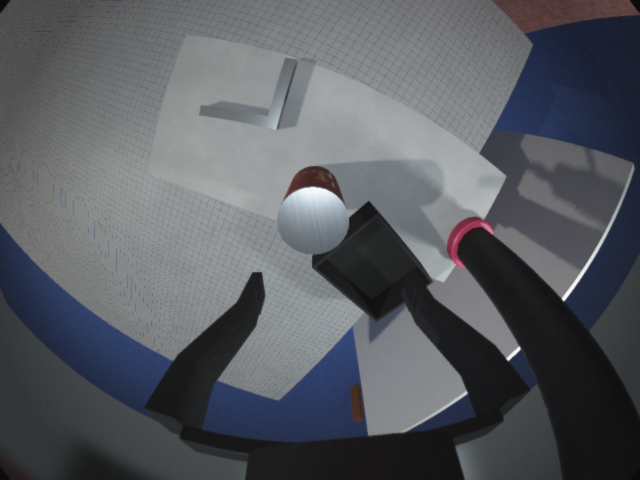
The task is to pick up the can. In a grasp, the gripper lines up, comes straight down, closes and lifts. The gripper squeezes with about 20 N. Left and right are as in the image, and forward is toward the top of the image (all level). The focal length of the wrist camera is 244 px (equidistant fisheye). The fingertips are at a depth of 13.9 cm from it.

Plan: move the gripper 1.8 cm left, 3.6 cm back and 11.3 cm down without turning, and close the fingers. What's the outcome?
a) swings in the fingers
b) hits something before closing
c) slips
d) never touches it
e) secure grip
c
